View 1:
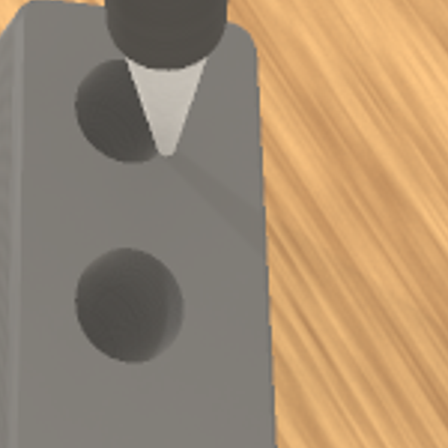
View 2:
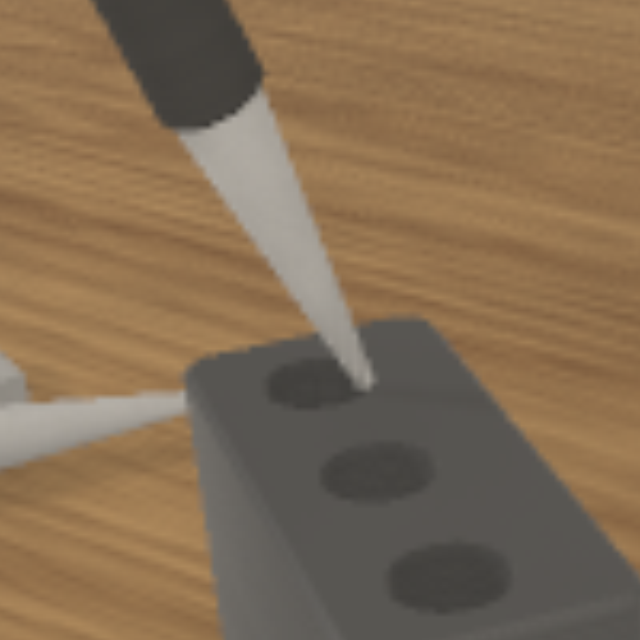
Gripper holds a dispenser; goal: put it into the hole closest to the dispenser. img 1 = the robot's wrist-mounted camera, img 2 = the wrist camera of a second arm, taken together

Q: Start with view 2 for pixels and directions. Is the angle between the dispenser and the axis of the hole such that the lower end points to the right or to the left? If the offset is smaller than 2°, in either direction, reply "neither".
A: Right
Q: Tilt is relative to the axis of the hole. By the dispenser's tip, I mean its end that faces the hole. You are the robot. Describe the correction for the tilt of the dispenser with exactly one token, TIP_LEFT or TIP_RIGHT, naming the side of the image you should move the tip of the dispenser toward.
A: TIP_LEFT
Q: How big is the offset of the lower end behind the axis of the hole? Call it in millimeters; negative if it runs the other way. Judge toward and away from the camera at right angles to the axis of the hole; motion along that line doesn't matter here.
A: -3.6
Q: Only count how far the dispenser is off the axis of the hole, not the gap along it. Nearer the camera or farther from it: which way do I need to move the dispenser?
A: Farther from it.
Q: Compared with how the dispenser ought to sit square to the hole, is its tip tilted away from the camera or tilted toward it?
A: Away from the camera
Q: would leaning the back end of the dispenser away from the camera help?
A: yes
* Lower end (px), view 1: (166, 147)
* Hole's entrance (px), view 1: (127, 110)
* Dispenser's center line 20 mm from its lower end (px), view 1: (166, 90)
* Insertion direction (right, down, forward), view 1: [-0.34, 0.46, 0.82]
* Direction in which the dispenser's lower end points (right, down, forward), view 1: [0.00, 0.49, 0.87]
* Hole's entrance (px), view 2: (318, 382)
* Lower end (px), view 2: (366, 383)
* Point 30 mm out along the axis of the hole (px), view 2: (292, 158)
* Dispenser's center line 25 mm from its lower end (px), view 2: (279, 221)
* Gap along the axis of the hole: 1.0 mm
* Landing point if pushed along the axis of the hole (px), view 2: (366, 390)
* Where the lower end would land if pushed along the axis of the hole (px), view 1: (163, 150)
